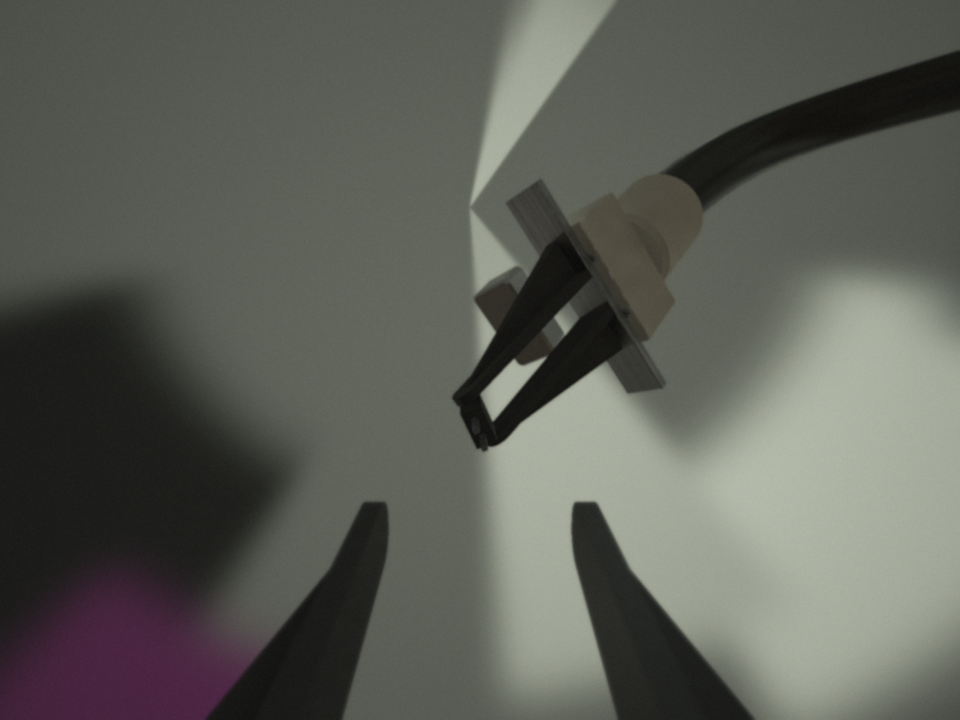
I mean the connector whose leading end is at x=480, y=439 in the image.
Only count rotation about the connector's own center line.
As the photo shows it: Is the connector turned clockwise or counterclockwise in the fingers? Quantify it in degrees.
Clockwise, 11°
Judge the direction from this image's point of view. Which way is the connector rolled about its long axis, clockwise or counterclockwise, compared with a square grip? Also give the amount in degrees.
Clockwise, 11°
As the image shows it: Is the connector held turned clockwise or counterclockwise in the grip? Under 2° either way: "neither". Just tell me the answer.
Clockwise
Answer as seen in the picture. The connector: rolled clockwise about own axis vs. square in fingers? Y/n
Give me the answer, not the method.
Yes
